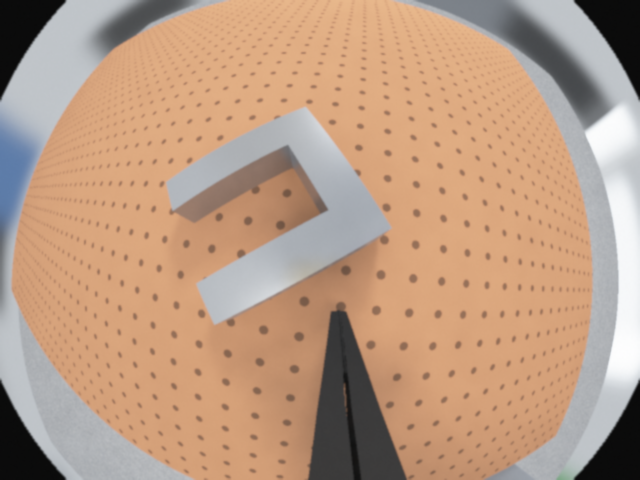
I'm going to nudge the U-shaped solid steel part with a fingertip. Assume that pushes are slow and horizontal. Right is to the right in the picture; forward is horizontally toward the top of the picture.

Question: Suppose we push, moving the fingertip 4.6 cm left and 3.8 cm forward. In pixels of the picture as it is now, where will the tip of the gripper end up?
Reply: (255, 245)

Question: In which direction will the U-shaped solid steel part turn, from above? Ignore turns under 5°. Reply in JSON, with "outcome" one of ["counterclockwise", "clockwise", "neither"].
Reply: {"outcome": "clockwise"}
